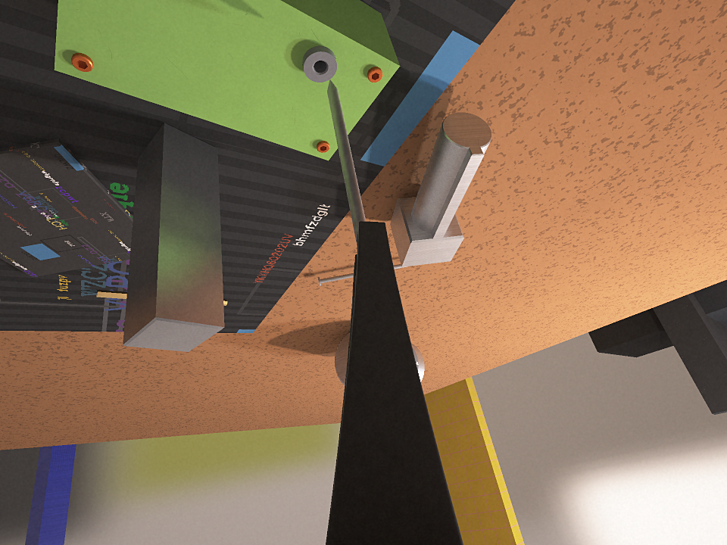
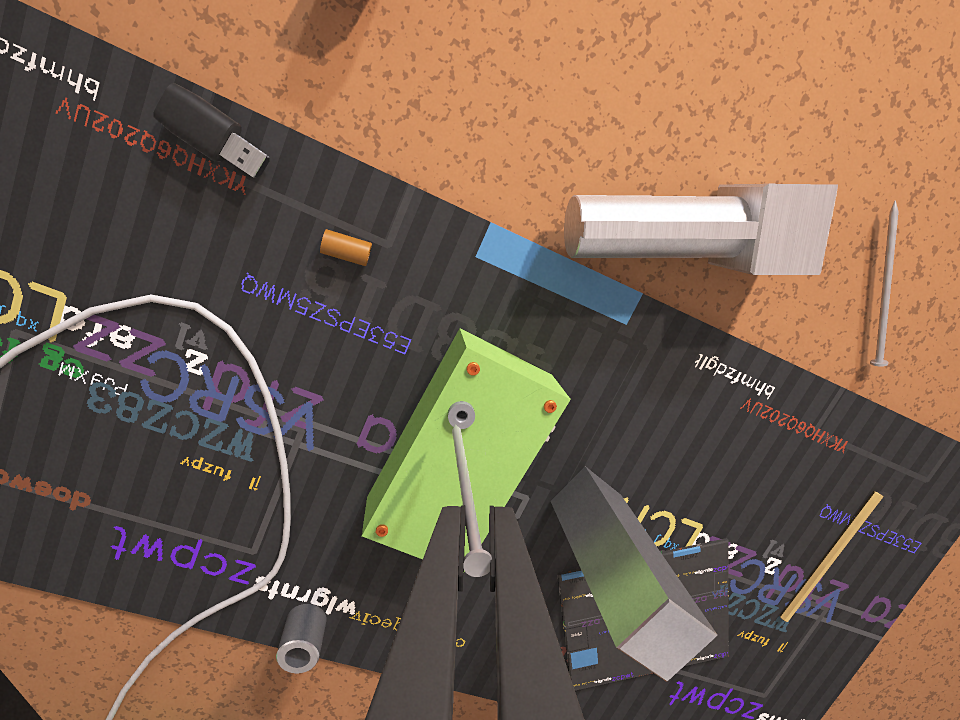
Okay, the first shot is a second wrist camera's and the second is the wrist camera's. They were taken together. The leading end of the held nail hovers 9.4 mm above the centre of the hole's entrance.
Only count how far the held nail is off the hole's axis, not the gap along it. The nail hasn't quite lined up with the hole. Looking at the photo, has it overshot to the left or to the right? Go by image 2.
It has overshot to the left.
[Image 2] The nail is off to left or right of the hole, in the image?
Left
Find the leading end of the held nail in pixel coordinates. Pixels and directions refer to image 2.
[455, 425]
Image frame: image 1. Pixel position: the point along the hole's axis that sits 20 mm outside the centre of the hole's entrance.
[331, 117]
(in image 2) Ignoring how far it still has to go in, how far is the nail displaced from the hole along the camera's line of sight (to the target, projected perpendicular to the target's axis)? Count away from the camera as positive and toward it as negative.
-2 mm
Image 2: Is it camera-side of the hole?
Yes.
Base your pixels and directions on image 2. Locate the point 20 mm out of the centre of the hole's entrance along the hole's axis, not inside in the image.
[467, 442]
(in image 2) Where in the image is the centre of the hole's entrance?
[461, 416]
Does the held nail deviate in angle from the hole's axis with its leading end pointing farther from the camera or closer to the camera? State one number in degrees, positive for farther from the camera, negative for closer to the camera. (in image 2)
-1.1
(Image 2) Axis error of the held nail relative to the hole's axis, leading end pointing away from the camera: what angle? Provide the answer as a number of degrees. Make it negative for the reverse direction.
-1.1
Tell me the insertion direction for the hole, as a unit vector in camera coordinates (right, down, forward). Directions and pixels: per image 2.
[-0.12, -0.30, 0.95]
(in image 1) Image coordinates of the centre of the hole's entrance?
[320, 67]
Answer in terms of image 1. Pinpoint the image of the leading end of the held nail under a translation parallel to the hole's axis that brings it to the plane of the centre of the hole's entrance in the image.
[325, 57]
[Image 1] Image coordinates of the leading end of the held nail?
[330, 80]
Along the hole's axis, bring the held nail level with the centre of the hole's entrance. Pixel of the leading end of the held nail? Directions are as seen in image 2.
[453, 413]
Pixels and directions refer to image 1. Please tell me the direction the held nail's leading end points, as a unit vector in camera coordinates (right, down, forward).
[-0.17, -0.87, 0.47]
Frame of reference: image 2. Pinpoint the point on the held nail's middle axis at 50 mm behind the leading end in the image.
[470, 516]
